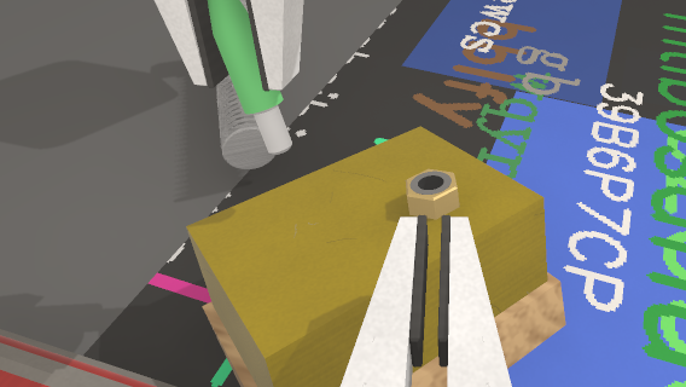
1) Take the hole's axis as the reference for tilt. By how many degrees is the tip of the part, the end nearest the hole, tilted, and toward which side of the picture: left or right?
8° to the right
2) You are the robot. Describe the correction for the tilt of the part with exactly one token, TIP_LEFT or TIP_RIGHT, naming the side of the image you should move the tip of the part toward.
TIP_LEFT
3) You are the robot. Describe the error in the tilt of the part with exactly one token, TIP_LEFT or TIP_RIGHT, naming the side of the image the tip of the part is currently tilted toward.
TIP_RIGHT
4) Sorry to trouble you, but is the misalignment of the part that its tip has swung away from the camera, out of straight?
No
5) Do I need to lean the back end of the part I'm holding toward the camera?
Yes.
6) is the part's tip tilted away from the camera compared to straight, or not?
no
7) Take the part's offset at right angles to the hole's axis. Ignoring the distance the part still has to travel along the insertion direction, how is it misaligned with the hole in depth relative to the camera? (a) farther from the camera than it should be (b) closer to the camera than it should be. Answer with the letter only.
a
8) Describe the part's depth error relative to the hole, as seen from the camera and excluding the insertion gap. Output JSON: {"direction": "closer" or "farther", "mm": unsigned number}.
{"direction": "farther", "mm": 14}
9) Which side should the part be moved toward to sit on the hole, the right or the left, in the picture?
right
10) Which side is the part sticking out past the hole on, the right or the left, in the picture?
left
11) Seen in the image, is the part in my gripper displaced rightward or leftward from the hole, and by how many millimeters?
Leftward, 30 mm
